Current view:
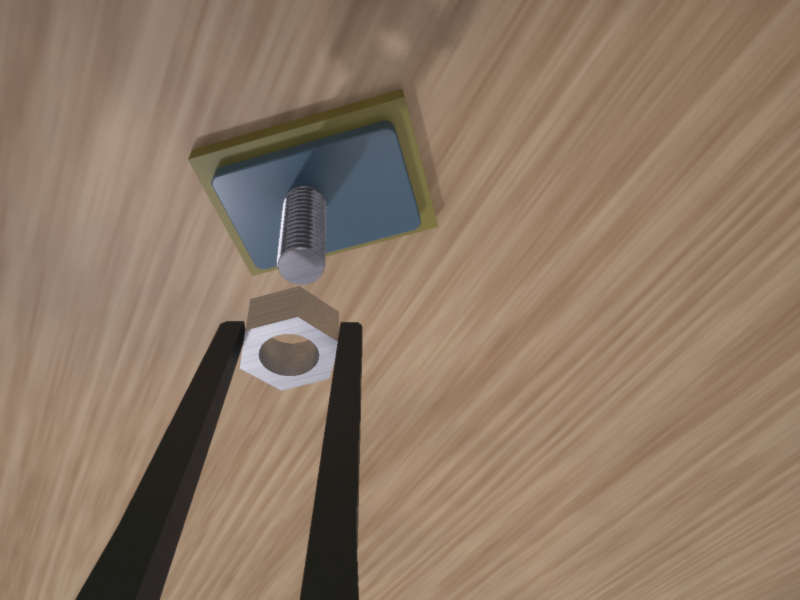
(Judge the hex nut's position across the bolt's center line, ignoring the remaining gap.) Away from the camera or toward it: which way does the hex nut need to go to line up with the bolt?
toward
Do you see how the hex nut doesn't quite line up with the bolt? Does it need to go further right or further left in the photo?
It needs to go further right.
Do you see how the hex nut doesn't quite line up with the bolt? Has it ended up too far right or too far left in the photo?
It's ended up too far left.
